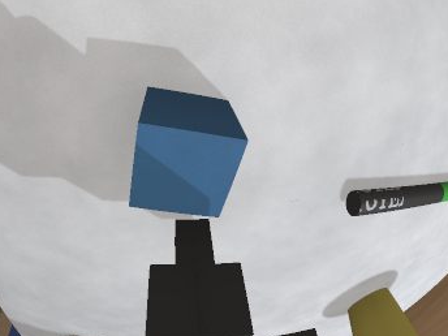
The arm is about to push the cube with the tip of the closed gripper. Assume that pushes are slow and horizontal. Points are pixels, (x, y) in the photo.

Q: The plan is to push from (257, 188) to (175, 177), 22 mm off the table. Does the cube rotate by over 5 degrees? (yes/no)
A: yes
